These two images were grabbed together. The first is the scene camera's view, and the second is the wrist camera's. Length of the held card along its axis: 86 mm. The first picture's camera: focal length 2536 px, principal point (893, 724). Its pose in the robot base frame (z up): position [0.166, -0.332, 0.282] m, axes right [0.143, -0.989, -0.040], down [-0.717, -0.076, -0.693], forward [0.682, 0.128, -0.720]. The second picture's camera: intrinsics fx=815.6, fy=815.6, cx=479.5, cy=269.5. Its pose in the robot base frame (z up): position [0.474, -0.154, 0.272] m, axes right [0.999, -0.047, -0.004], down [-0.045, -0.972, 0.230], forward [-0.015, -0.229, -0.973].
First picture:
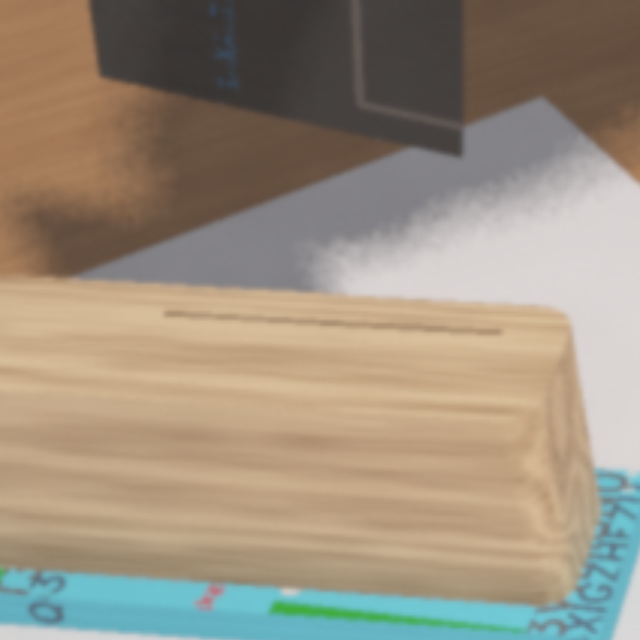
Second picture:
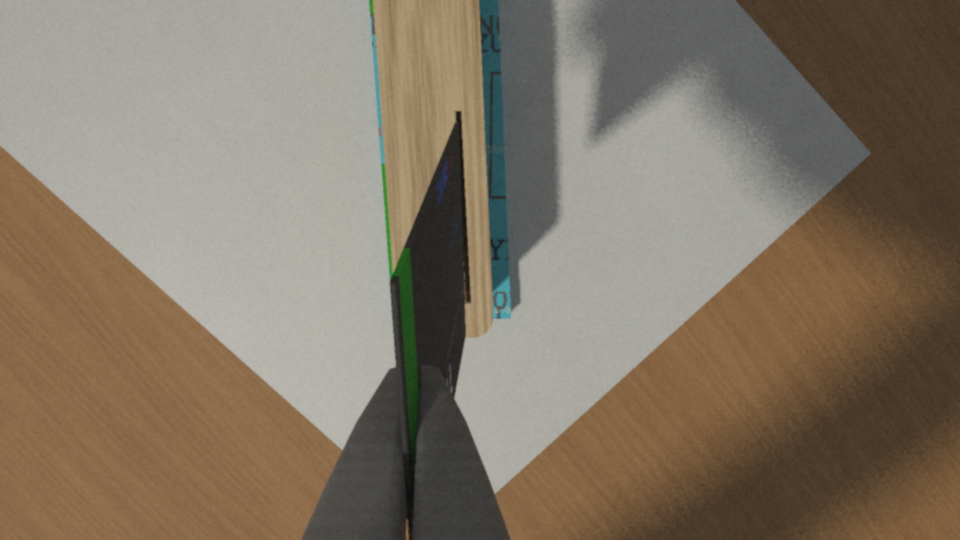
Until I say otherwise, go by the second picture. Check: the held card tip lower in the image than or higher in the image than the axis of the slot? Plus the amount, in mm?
0 mm
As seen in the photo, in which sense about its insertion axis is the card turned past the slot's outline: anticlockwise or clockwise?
clockwise
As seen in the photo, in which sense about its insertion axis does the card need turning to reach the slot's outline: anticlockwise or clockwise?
anticlockwise
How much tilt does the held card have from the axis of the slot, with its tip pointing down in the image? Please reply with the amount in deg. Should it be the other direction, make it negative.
-11
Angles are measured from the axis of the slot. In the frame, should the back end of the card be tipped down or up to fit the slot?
up
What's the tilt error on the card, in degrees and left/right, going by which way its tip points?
4° right
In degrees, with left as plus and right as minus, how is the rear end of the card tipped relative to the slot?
+4°
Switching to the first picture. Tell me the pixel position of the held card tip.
(281, 116)
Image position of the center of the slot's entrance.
(330, 321)
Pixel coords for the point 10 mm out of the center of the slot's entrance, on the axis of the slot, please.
(317, 268)
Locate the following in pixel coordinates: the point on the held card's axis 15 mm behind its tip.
(275, 31)
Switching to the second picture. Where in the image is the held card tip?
(460, 234)
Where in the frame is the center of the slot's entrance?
(463, 209)
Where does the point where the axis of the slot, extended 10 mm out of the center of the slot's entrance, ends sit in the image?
(462, 215)
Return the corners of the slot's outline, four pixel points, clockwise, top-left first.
(455, 114), (461, 113), (470, 300), (465, 300)
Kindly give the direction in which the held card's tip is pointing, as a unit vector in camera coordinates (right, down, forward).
[0.07, -0.41, 0.91]
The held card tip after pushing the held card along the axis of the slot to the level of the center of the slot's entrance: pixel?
(464, 209)
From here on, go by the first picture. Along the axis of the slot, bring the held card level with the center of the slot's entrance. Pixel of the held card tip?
(331, 320)
